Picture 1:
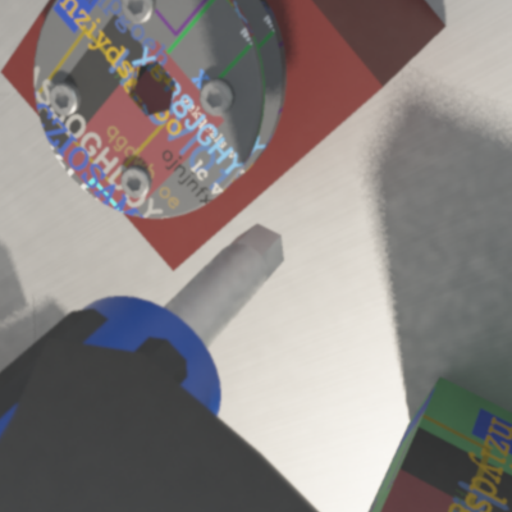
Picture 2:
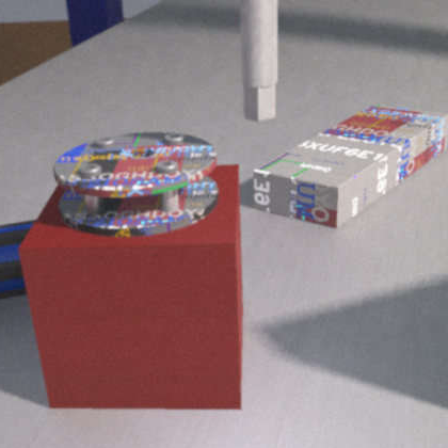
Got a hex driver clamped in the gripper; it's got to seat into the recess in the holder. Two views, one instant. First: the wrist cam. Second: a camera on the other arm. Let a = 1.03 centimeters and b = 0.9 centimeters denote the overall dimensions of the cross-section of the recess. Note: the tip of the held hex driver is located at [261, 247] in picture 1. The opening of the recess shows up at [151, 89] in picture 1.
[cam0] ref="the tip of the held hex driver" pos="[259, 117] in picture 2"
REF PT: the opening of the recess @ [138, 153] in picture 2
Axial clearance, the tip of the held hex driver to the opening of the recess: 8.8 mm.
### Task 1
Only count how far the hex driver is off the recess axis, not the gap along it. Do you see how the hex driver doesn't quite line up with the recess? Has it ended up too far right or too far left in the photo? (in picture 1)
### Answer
It's ended up too far right.
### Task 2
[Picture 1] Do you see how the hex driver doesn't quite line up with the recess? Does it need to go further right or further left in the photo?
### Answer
It needs to go further left.
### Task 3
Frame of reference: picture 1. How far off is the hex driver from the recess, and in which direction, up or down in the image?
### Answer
21.7 mm down
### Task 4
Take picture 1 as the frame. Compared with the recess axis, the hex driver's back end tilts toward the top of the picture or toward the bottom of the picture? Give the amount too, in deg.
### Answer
2° down
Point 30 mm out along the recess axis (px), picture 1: [71, 134]
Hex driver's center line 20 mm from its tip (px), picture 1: [217, 294]
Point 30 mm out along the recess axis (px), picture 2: [127, 49]
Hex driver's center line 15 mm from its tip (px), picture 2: [259, 63]
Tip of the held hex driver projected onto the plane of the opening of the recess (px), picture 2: [260, 147]
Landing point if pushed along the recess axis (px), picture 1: [278, 230]
